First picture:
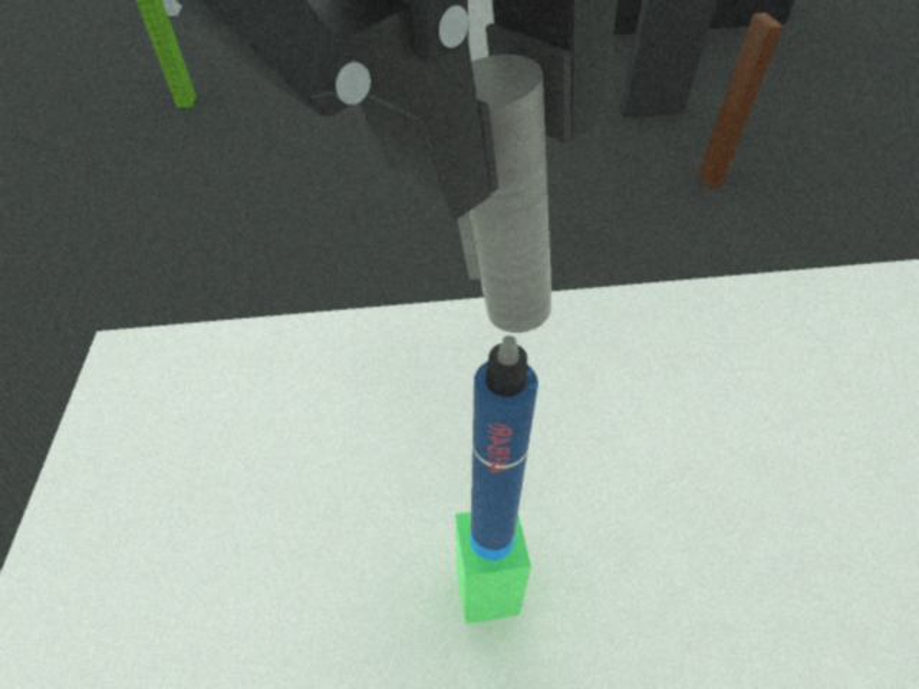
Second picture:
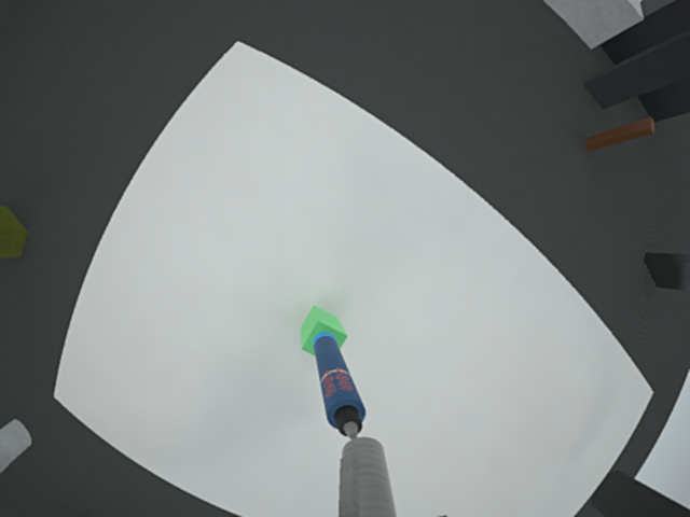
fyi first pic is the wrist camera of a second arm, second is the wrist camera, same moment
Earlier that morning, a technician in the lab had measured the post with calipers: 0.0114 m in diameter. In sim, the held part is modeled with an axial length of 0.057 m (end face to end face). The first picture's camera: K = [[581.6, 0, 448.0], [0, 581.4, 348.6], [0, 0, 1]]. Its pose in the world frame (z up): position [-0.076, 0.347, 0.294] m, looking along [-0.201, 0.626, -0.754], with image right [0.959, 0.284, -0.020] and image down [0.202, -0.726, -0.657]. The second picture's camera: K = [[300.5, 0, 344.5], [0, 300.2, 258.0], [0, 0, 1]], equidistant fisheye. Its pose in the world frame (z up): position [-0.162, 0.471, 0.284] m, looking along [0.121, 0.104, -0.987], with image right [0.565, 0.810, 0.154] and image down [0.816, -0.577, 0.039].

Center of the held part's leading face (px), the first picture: [519, 308]
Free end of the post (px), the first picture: [509, 340]
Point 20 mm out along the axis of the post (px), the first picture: [514, 281]
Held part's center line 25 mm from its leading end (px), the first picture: [510, 229]
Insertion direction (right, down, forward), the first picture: [0.02, 0.66, 0.75]
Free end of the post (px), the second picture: [353, 436]
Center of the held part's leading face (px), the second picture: [362, 452]
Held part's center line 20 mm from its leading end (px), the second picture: [365, 488]
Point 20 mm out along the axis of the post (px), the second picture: [363, 467]
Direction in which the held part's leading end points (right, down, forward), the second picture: [0.01, 0.00, 1.00]
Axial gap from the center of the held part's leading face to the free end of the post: 11 mm
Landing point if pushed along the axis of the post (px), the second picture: [357, 436]
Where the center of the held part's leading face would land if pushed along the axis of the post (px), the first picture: [515, 338]

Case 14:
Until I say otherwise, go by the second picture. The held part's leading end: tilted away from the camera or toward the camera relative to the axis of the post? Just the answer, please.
Away

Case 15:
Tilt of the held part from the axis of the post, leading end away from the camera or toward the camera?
Away

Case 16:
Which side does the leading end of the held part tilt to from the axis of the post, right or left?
Right
